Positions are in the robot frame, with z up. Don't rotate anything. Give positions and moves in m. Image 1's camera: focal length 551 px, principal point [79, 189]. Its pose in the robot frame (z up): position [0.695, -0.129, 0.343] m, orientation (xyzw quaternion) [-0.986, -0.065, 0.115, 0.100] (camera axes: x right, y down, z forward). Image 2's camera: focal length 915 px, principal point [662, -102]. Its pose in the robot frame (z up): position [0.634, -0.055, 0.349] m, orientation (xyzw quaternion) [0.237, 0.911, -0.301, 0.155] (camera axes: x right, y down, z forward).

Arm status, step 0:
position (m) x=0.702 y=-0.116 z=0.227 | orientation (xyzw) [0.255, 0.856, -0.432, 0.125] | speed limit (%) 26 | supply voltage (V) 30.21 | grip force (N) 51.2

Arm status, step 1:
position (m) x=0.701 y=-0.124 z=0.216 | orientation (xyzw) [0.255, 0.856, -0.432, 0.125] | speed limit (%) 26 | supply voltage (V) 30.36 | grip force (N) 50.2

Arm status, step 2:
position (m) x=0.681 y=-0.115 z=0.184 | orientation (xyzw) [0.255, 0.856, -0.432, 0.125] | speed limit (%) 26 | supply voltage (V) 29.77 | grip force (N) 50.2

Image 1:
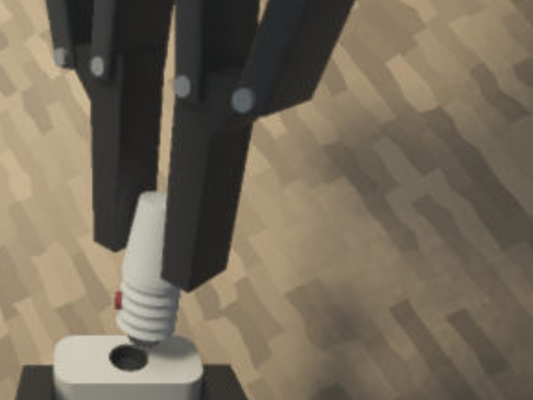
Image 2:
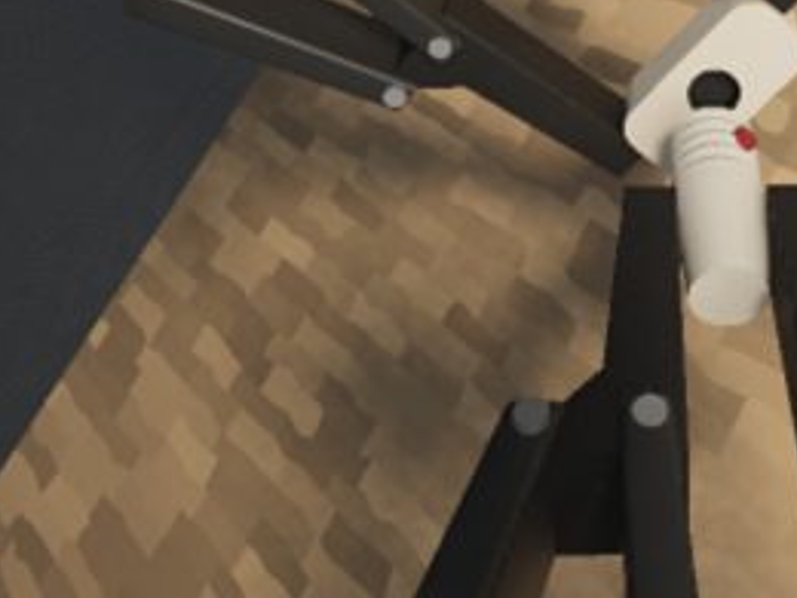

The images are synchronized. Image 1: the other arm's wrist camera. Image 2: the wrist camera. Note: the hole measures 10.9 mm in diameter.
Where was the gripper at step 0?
x=0.702 y=-0.116 z=0.227
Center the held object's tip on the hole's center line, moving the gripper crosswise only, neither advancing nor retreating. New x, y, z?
x=0.677 y=-0.117 z=0.187
